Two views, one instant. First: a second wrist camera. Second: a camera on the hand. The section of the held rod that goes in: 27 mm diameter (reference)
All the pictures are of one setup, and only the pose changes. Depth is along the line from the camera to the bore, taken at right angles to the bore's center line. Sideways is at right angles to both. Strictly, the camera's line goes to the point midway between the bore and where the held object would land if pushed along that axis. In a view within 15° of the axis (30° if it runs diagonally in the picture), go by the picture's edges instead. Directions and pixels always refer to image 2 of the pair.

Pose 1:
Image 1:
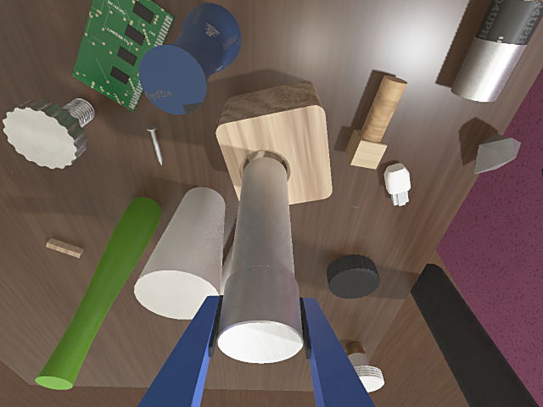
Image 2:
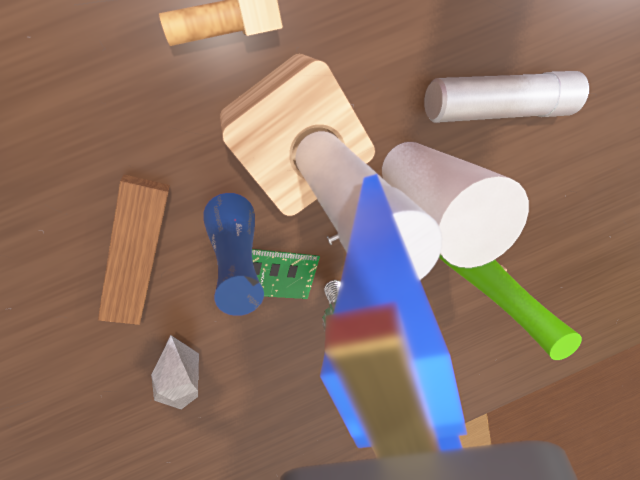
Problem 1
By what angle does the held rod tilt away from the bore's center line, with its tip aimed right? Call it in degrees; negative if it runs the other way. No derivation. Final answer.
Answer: 0
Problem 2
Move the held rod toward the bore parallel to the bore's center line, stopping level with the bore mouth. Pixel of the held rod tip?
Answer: x=318, y=154

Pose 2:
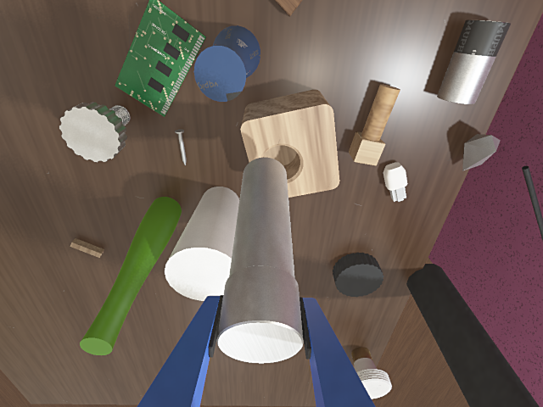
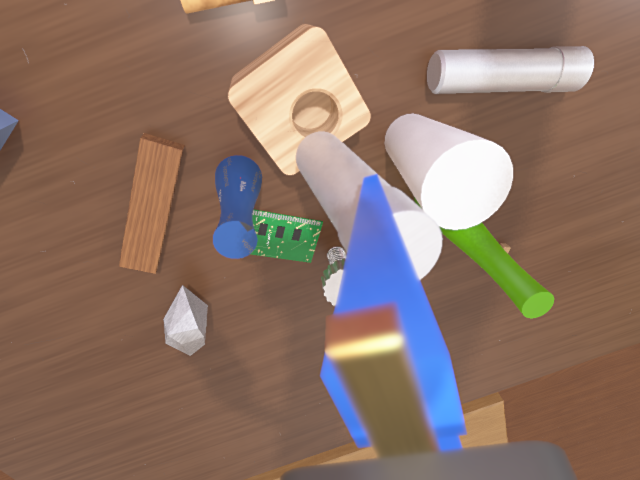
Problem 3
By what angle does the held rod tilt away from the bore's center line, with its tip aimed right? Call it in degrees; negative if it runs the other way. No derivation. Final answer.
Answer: -5
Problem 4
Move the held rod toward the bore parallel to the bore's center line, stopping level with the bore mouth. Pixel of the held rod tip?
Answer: x=311, y=139

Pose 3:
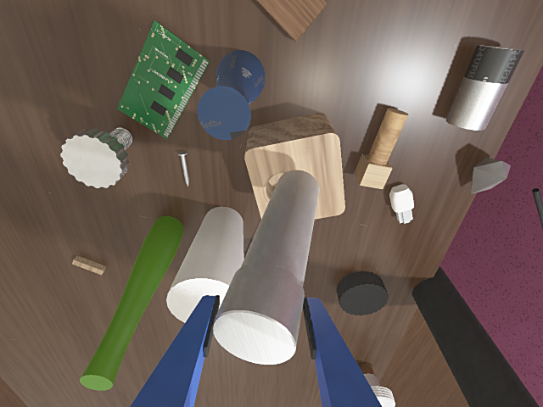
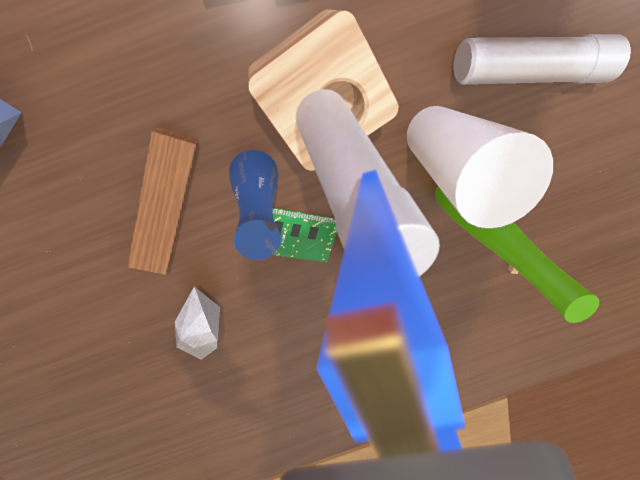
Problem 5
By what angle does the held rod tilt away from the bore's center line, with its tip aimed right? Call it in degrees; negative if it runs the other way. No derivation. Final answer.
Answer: -4
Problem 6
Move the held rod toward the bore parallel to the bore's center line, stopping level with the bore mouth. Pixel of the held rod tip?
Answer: x=315, y=106

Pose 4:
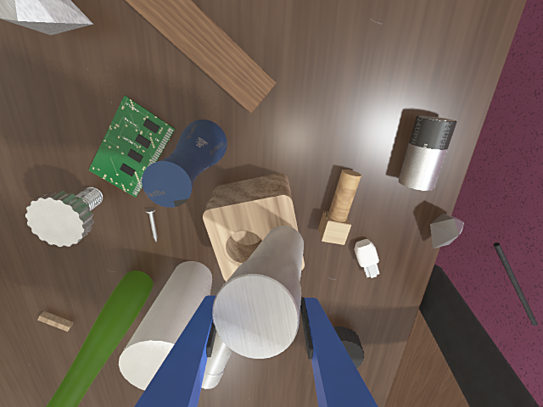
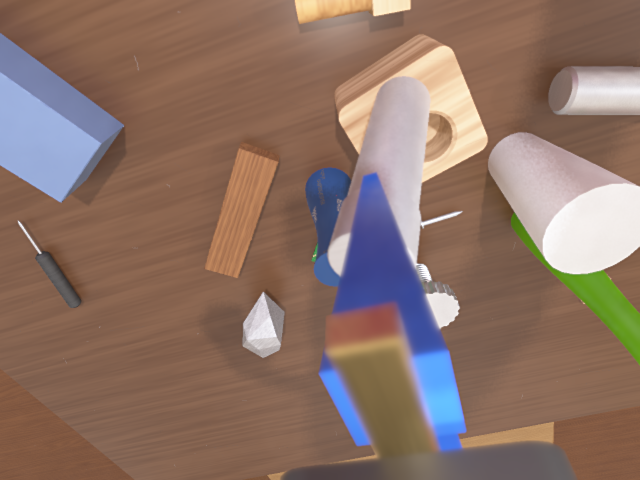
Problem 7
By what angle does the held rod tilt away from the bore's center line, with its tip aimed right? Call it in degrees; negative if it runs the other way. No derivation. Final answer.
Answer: 15
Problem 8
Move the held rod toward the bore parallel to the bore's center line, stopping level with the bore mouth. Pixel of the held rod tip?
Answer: x=399, y=96
